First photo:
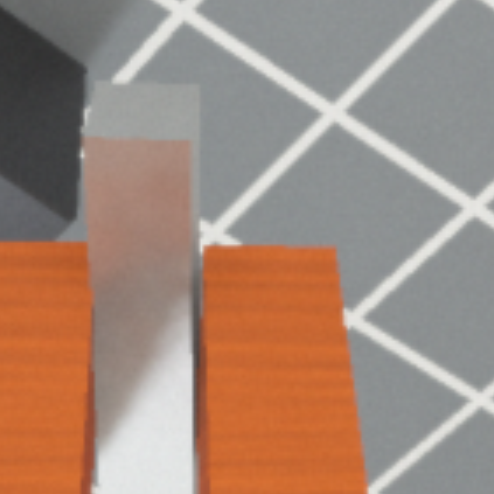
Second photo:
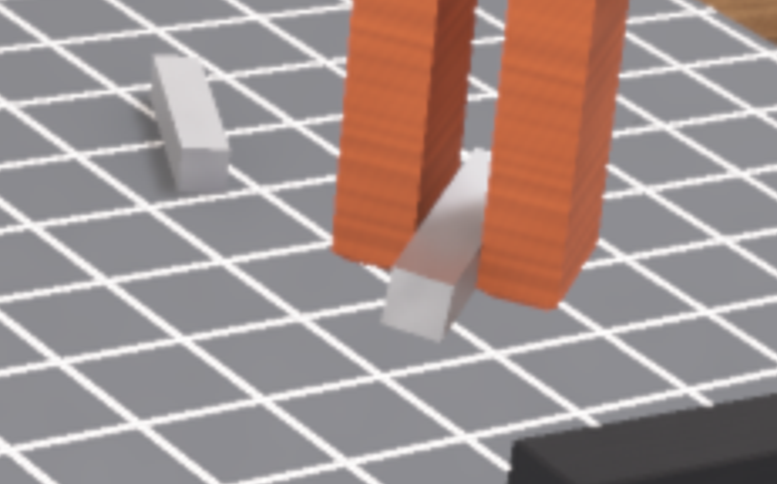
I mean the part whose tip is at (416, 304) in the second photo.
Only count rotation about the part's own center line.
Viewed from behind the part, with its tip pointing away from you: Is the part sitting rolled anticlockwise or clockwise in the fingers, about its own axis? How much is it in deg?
anticlockwise, 5°
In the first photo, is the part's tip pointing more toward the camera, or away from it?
toward
